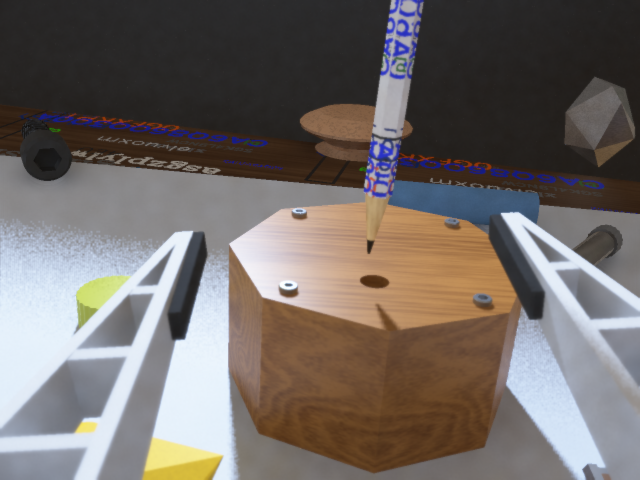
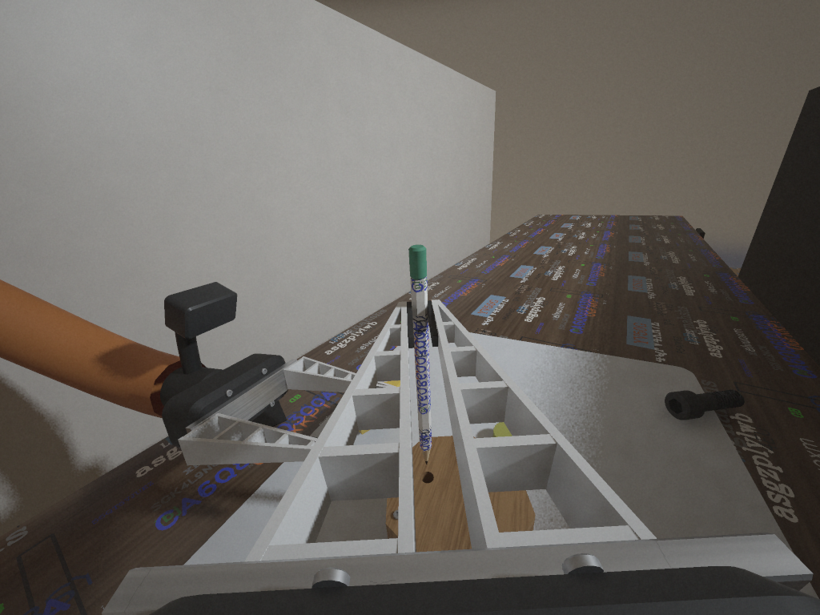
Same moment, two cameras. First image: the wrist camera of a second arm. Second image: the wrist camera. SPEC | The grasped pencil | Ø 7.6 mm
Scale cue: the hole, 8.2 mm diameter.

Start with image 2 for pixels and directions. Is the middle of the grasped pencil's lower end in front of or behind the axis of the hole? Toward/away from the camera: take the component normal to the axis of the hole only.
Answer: Behind
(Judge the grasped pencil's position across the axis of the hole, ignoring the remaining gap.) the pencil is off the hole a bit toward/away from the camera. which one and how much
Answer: away, 2.6 mm
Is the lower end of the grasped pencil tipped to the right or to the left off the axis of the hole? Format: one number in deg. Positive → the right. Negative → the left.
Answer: -1
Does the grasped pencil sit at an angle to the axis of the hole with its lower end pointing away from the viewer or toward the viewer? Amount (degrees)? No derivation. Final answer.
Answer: Away, 4°
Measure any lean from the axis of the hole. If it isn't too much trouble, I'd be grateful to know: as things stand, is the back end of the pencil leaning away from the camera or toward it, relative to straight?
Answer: Toward
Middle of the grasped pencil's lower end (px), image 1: (368, 253)
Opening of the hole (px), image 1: (374, 281)
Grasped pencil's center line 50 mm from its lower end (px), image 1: (397, 65)
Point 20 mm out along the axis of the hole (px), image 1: (381, 214)
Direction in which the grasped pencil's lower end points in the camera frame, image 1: [-0.12, 0.93, 0.36]
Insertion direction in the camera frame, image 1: [-0.06, 0.92, 0.39]
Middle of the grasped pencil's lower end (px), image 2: (426, 464)
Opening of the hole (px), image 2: (427, 477)
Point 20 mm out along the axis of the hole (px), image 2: (426, 454)
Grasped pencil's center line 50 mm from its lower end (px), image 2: (424, 406)
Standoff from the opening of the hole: 8.8 mm
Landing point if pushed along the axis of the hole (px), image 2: (427, 473)
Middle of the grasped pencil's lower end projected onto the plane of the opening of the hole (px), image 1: (365, 282)
